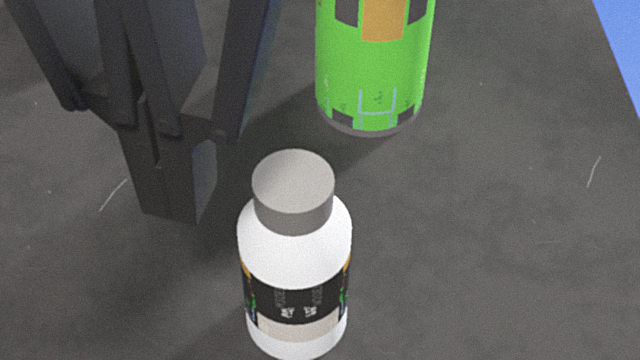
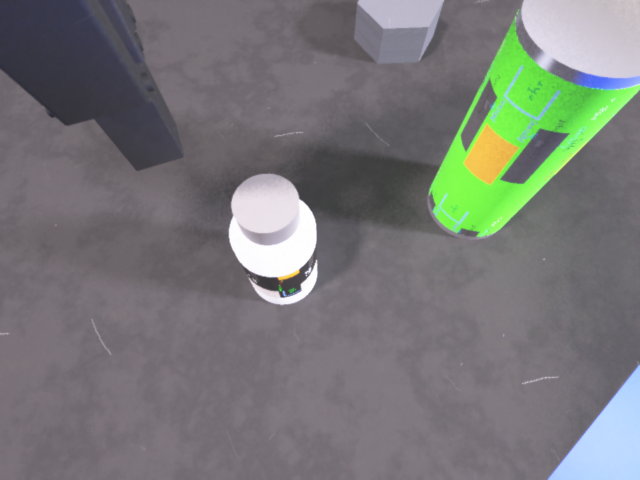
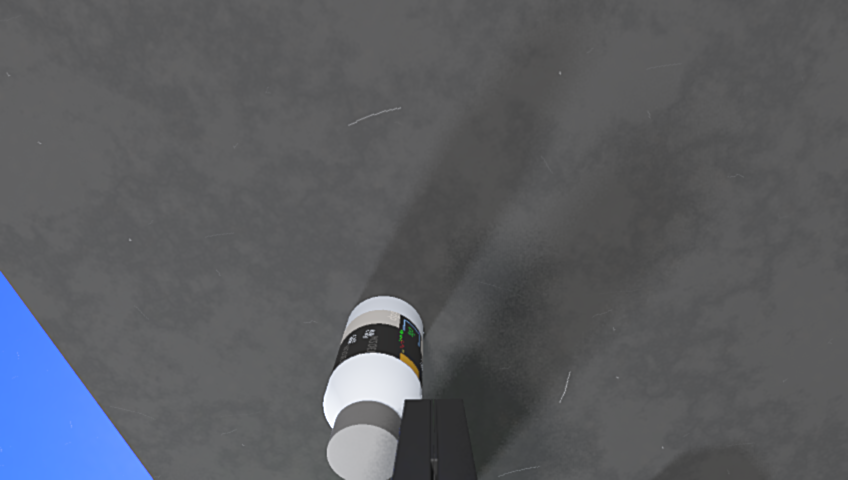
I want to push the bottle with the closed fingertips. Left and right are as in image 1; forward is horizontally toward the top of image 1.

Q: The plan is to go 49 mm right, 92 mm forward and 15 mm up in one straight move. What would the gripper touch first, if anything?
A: Nothing
